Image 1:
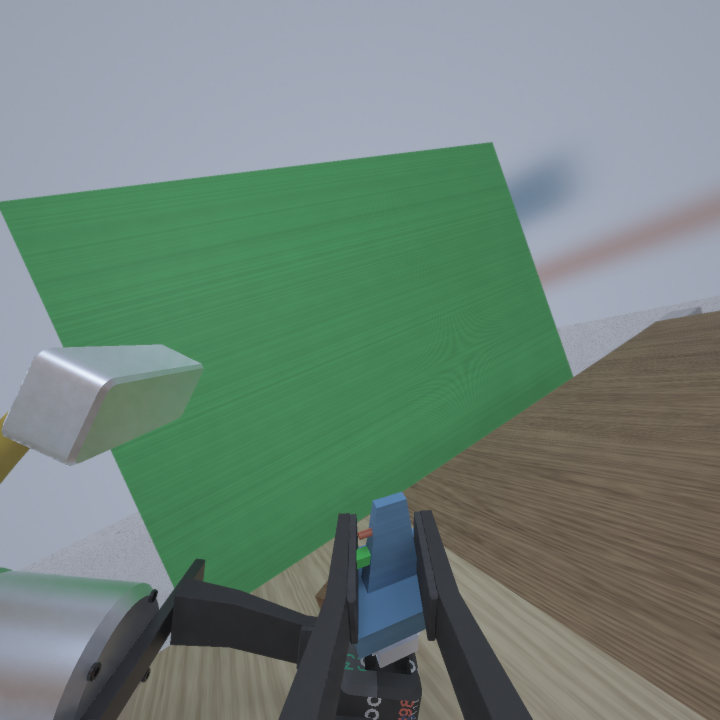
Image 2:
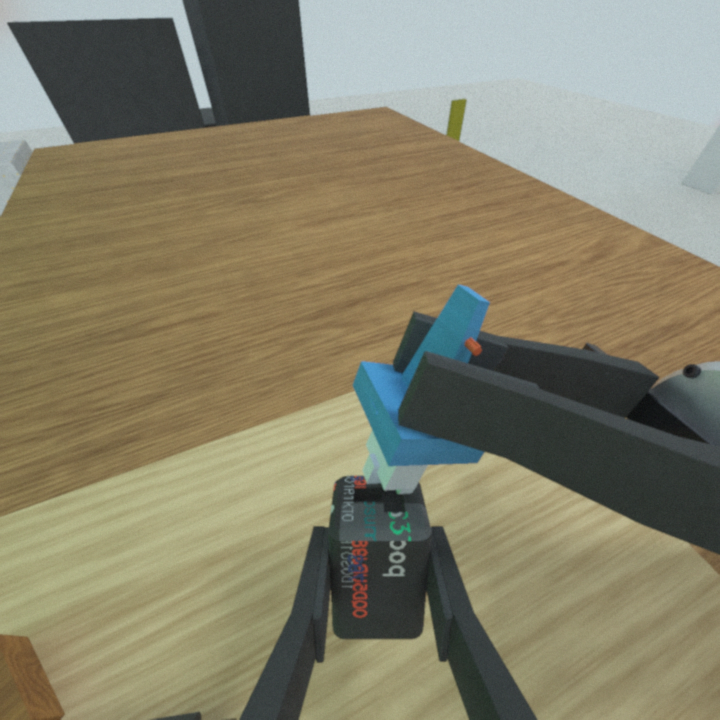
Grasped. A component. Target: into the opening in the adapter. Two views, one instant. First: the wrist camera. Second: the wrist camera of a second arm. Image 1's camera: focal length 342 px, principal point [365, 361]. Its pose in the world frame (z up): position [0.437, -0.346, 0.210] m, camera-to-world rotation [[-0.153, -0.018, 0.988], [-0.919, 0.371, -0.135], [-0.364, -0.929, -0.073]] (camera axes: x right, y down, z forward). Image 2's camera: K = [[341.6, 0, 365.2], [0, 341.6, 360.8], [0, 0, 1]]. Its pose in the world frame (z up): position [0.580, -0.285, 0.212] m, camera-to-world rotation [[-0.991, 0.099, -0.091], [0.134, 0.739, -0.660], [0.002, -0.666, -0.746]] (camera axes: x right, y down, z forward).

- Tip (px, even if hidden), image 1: [390, 638]
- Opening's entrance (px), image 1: [386, 650]
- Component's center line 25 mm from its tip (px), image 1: [390, 595]
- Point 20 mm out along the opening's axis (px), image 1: [393, 603]
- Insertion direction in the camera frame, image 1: [-0.15, 0.99, 0.06]
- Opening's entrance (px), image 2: [378, 494]
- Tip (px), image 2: [383, 476]
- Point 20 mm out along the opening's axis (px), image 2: [379, 445]
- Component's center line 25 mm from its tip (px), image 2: [409, 424]
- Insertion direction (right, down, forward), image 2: [0.00, 0.95, 0.32]
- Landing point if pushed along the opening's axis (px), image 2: [383, 493]
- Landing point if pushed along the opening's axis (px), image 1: [388, 655]
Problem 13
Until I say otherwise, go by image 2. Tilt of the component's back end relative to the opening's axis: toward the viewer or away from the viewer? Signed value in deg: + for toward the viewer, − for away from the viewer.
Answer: +10
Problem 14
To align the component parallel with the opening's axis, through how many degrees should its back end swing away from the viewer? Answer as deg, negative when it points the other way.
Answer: +10
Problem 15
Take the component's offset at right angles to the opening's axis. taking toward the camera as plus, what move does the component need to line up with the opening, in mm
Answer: +0.8 mm
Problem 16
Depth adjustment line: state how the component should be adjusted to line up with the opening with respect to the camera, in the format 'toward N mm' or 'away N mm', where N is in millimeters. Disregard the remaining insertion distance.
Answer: toward 0.8 mm
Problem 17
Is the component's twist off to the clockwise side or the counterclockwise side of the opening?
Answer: counterclockwise
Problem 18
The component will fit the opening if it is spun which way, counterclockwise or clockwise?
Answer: clockwise
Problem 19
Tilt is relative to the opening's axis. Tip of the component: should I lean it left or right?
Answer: Right.
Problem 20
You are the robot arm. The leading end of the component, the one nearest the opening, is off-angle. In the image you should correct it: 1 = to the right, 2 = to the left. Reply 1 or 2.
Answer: 1
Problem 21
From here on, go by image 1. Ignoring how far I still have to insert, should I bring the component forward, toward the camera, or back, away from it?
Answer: I should bring it back.
